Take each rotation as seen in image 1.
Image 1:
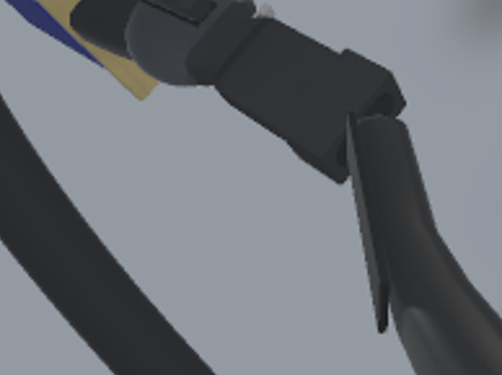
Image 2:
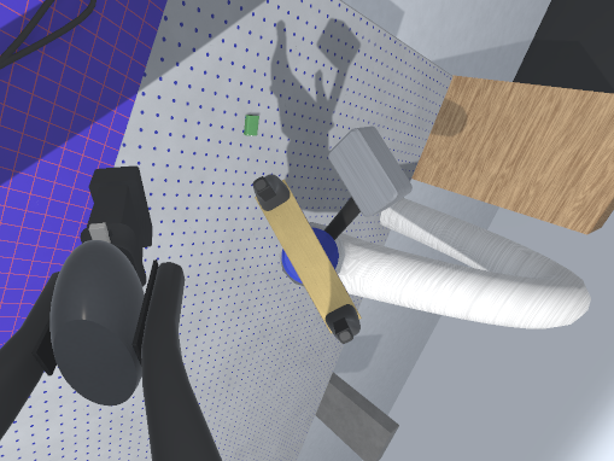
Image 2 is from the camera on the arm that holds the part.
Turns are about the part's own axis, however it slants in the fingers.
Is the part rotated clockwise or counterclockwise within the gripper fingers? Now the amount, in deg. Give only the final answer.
2 deg counterclockwise
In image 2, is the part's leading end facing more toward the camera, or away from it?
Away
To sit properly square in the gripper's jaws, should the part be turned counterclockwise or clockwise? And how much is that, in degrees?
2 deg clockwise
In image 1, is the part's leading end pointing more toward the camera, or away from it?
Toward
